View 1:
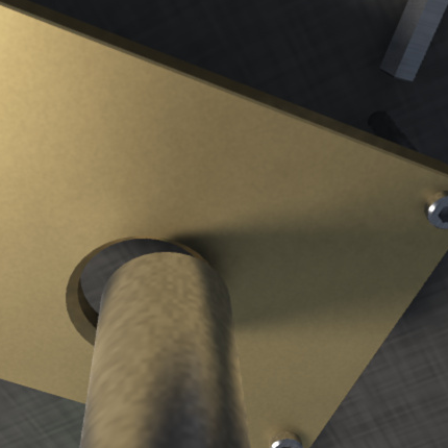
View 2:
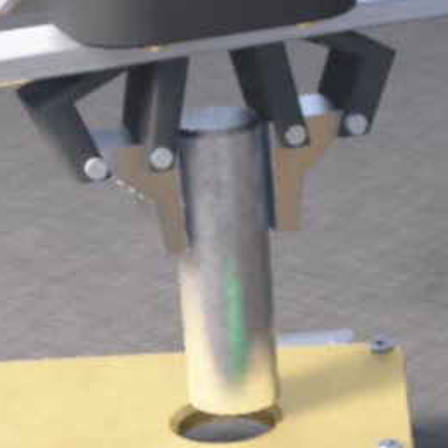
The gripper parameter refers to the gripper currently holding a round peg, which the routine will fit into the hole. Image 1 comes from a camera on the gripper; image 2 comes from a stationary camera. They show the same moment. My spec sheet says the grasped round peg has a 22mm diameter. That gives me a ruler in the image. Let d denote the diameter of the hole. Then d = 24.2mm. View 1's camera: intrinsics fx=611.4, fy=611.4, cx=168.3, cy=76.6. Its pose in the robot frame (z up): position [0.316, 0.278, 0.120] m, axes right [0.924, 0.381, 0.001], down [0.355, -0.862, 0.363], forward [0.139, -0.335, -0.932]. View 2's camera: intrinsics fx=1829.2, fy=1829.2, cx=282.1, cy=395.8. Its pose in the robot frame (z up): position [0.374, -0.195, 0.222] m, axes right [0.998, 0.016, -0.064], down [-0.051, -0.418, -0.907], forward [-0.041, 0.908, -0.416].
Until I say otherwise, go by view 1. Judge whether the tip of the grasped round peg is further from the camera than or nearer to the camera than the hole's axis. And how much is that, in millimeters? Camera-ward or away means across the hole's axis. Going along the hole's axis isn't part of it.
3 mm nearer
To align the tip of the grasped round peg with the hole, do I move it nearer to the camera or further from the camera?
Further
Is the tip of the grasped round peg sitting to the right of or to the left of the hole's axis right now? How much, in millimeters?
4 mm right
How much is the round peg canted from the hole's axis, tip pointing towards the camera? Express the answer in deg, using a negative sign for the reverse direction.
0
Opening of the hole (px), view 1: [144, 301]
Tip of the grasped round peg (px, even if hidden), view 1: [165, 299]
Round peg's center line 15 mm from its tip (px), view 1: [165, 370]
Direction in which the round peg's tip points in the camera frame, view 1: [0.00, -0.36, 0.93]
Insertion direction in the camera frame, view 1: [0.00, -0.36, 0.93]
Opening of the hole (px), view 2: [225, 418]
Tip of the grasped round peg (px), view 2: [236, 400]
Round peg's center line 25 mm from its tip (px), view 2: [228, 305]
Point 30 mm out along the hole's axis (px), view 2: [216, 303]
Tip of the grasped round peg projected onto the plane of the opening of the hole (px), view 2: [236, 410]
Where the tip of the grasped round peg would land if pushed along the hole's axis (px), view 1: [165, 288]
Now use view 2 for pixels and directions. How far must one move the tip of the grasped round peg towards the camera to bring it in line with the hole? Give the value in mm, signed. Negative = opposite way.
4
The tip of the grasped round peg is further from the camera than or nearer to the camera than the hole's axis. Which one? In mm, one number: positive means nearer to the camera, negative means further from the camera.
-4
